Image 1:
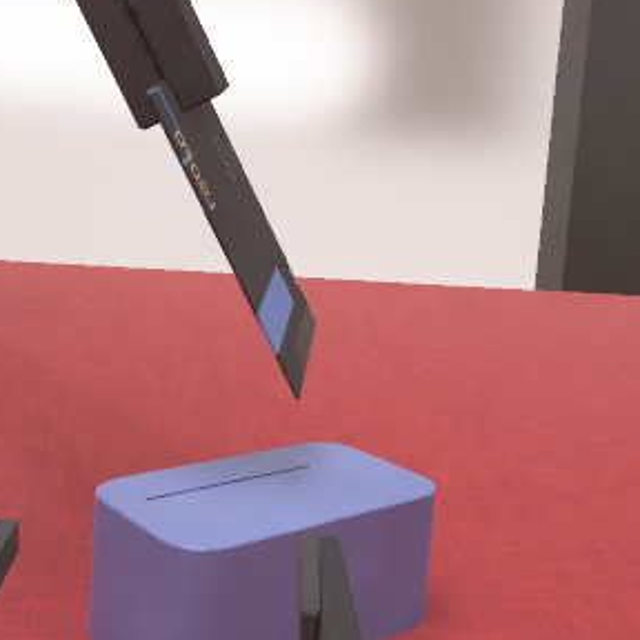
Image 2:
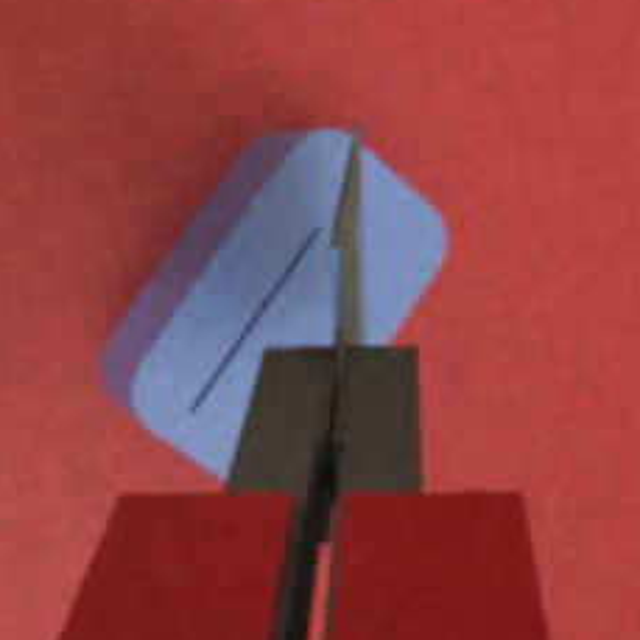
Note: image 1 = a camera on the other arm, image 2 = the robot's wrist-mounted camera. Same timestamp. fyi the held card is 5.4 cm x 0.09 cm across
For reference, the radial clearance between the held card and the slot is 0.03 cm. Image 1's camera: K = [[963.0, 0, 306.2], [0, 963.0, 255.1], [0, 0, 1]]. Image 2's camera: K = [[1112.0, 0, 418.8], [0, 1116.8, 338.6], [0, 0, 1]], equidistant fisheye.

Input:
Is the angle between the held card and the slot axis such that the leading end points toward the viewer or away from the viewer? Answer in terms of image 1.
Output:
Away
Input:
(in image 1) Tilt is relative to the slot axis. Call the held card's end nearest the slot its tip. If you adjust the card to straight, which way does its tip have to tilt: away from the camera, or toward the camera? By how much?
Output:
Toward the camera, 9 degrees
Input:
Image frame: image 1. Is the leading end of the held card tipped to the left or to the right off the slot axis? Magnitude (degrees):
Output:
Right, 29 degrees
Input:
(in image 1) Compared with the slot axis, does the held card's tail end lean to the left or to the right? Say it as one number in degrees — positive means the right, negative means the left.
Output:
-29
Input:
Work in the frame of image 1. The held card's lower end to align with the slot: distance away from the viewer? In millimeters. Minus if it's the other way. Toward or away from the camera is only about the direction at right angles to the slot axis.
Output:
-17.2
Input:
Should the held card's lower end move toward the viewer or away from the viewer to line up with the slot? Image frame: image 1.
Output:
Toward
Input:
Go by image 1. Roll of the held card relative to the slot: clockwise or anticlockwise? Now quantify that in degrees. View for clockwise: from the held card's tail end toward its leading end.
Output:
Anticlockwise, 42 degrees
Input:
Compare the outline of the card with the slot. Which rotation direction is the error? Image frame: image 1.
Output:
Counterclockwise
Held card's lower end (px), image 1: [307, 358]
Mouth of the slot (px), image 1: [233, 481]
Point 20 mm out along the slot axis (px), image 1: [238, 408]
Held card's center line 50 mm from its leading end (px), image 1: [231, 200]
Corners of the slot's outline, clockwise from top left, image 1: [146, 498], [306, 465], [309, 467], [149, 500]
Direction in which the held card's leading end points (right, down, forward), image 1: [0.41, 0.88, 0.24]
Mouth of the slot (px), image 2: [255, 319]
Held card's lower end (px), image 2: [361, 239]
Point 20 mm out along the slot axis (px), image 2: [285, 329]
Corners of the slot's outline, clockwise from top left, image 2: [314, 229], [319, 232], [196, 410], [191, 407]
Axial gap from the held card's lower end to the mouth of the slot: 31.3 mm
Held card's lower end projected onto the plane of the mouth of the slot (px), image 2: [307, 231]
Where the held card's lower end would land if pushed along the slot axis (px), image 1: [299, 465]
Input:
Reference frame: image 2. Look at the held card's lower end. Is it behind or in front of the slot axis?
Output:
Behind
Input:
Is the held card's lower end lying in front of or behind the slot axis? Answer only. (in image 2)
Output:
Behind
